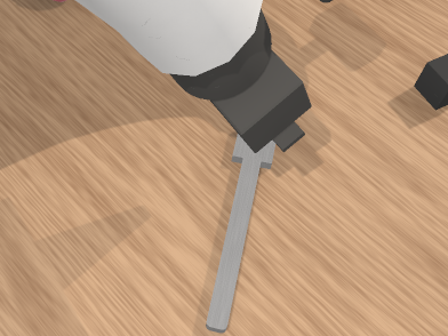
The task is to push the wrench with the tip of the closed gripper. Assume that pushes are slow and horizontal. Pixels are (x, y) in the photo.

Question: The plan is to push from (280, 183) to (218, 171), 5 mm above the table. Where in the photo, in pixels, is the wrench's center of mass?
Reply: (241, 211)

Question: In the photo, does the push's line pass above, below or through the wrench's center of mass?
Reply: Above it

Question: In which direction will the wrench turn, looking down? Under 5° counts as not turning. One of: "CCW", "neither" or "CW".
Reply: CCW
